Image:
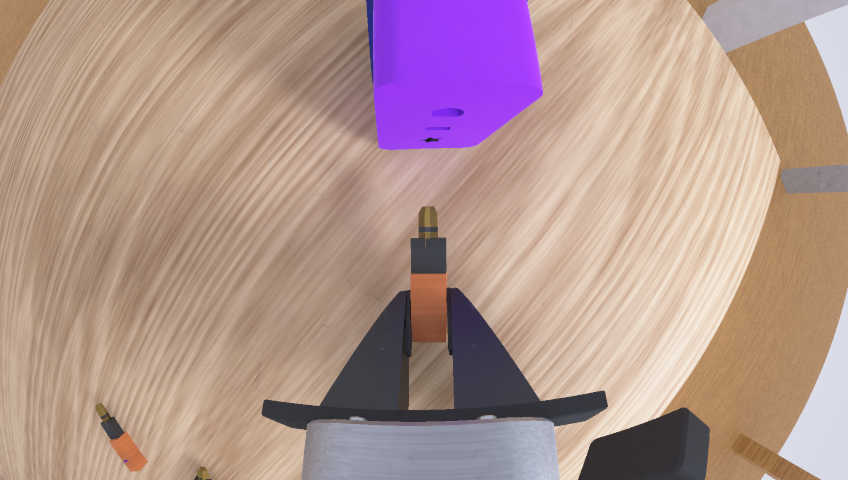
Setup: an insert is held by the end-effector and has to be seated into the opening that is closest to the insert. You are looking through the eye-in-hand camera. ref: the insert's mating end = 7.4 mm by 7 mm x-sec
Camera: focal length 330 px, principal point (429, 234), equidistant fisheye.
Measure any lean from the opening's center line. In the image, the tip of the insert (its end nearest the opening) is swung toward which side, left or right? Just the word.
right
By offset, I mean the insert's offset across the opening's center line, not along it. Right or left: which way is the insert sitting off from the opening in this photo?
left
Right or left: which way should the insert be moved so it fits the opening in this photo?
right
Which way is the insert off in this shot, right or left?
It's off to the left.
